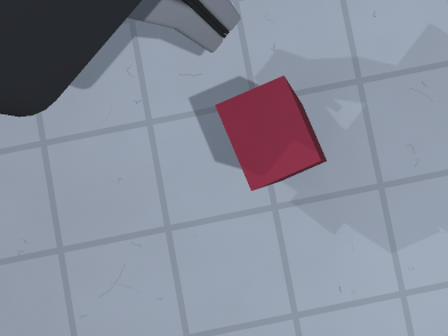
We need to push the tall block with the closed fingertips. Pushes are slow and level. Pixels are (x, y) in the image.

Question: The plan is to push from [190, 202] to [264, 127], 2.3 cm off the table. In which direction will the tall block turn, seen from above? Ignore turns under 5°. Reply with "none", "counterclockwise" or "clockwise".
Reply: clockwise
